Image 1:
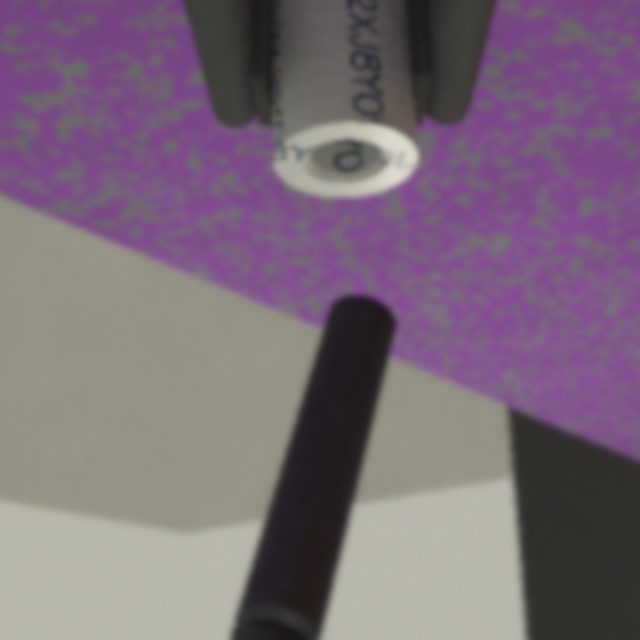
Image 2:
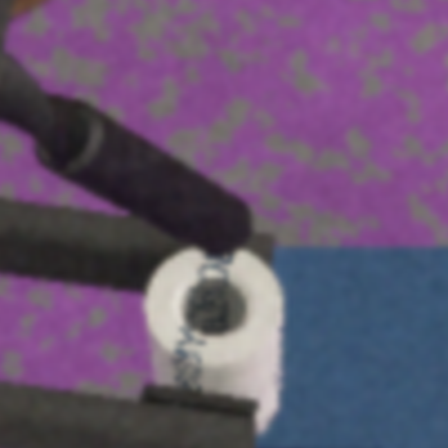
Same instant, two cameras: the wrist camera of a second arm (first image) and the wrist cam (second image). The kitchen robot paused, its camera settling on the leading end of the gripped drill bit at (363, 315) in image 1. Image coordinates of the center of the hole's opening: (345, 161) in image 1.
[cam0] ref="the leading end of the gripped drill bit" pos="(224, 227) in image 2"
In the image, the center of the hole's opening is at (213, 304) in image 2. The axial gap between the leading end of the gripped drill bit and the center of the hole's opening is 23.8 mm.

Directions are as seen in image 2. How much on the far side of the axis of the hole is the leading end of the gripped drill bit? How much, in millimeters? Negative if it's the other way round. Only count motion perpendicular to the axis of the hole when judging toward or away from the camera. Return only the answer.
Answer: 1.3
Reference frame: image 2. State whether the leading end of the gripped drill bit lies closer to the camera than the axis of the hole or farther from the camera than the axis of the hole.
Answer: Farther
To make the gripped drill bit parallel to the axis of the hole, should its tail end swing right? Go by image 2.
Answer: Yes
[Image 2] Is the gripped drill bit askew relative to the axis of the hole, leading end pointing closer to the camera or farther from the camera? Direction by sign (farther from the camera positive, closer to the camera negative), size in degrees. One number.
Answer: 12
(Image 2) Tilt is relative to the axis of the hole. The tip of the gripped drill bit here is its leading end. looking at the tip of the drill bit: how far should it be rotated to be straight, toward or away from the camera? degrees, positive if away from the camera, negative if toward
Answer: -12°
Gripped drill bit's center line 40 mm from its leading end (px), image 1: (297, 556)
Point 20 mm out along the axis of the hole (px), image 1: (351, 285)
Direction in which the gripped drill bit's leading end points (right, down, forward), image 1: [0.22, -0.68, 0.70]
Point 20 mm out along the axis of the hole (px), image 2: (210, 247)
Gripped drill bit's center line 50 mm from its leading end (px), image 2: (65, 135)
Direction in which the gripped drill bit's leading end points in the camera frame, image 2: [0.59, 0.19, 0.78]
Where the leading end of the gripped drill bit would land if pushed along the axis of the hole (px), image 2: (226, 296)
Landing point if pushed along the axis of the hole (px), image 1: (356, 168)
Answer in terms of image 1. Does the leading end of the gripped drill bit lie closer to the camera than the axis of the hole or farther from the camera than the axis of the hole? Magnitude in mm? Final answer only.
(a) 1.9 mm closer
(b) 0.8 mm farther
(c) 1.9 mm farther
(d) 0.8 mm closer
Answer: c
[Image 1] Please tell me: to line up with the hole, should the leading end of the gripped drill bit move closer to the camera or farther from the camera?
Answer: Closer
